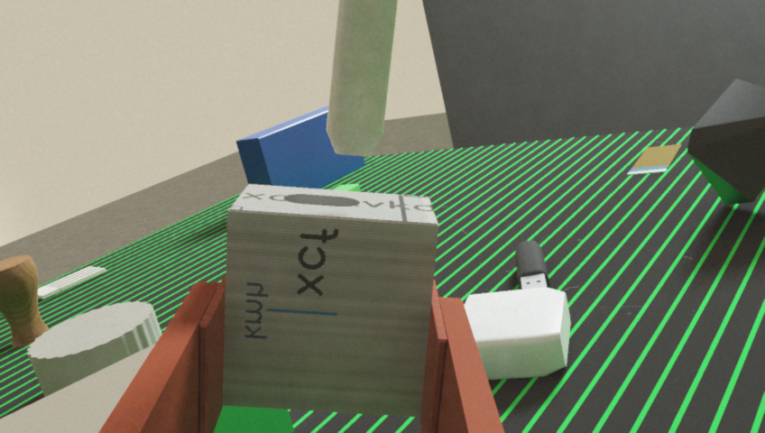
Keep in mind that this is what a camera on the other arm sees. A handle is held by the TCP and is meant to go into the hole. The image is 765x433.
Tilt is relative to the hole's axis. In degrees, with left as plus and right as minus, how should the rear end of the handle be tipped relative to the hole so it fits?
+2°

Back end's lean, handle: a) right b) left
a

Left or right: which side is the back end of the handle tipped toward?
Right

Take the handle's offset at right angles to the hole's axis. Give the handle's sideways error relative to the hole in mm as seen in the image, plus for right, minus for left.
+5.0 mm

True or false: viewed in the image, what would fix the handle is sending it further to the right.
False

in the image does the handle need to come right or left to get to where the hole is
left

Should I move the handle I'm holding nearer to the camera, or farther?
I should move it farther.

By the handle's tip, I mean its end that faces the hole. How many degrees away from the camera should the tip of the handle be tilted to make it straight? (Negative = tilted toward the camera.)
3°

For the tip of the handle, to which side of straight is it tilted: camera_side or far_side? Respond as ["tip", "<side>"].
["tip", "camera_side"]
